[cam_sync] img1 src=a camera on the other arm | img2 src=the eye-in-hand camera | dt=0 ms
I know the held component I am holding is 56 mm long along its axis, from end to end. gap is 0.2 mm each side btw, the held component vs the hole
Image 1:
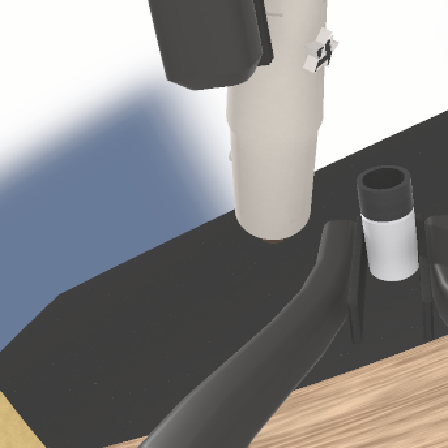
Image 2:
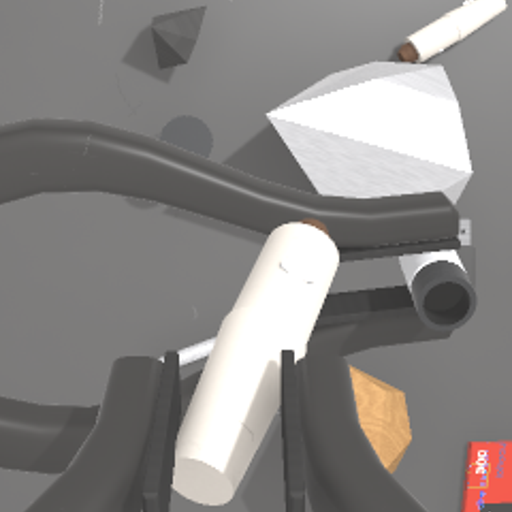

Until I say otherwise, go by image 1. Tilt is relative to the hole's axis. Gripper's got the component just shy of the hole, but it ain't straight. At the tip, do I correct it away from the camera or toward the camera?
Toward

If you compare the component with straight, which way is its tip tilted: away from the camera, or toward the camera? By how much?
Away from the camera, 22 degrees

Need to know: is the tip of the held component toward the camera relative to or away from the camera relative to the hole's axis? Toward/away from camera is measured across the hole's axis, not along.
toward

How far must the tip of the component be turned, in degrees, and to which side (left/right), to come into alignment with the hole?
11 degrees, right

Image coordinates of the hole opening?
(383, 178)

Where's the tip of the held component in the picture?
(272, 230)

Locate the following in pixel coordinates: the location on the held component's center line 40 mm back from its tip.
(277, 43)

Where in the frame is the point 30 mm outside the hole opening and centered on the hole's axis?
(367, 41)

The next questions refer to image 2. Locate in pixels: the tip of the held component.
(312, 231)

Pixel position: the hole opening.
(446, 303)

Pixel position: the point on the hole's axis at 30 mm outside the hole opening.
(480, 386)

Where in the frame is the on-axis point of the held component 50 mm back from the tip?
(214, 448)

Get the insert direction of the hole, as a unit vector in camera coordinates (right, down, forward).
[-0.01, -0.42, 0.91]

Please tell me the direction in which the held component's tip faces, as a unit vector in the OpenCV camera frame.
[0.31, -0.63, 0.72]

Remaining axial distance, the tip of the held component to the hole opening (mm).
5 mm

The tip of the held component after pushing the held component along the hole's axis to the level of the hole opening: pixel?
(310, 220)

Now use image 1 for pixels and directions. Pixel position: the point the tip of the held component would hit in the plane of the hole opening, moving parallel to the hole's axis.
(278, 254)

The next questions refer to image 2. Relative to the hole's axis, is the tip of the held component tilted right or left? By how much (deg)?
right, 23 degrees
